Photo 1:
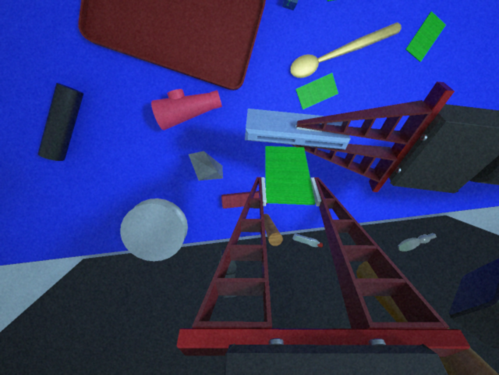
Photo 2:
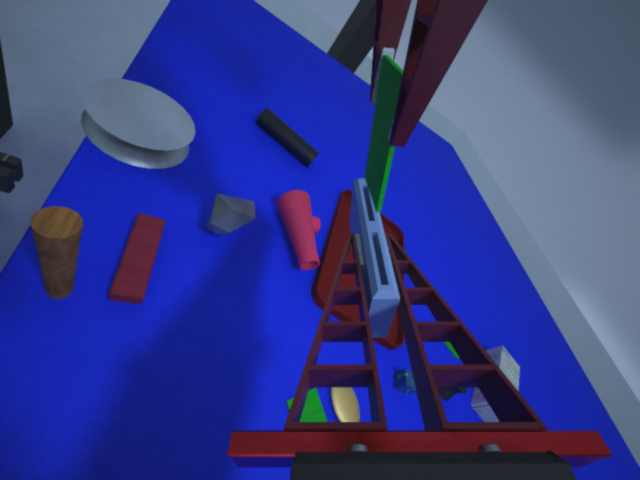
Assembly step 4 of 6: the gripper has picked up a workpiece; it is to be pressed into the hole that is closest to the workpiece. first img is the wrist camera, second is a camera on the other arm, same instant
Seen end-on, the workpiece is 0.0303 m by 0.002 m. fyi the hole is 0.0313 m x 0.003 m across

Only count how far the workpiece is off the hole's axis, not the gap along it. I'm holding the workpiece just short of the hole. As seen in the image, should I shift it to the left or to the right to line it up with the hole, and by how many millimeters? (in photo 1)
To the left, 6.1 mm
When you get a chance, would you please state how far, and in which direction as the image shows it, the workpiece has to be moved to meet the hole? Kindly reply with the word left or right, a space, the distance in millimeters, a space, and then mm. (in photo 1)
left 6.1 mm
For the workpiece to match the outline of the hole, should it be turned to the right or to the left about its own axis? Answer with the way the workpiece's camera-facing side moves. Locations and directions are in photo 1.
right
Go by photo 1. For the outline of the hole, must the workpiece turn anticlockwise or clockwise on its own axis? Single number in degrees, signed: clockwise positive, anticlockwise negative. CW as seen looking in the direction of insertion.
4
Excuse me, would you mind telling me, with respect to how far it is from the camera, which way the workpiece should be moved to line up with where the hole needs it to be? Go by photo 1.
Nearer the camera
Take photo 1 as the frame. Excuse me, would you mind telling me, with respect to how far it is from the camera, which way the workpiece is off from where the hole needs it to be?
Too far from the camera
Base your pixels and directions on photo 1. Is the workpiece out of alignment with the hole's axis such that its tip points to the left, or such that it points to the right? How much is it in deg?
0°
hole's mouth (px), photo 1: [276, 139]
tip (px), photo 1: [284, 147]
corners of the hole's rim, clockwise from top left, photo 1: [257, 135], [295, 139], [294, 142], [257, 138]
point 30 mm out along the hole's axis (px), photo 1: [277, 163]
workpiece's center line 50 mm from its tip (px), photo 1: [289, 194]
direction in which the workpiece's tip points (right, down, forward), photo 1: [0.05, -0.72, 0.69]
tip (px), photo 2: [371, 193]
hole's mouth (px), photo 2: [368, 201]
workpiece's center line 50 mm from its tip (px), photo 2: [391, 85]
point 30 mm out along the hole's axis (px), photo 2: [375, 150]
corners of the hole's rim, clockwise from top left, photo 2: [362, 185], [367, 185], [375, 220], [369, 220]
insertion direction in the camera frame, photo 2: [0.00, 0.72, 0.70]
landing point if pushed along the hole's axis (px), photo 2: [369, 209]
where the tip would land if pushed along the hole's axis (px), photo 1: [283, 140]
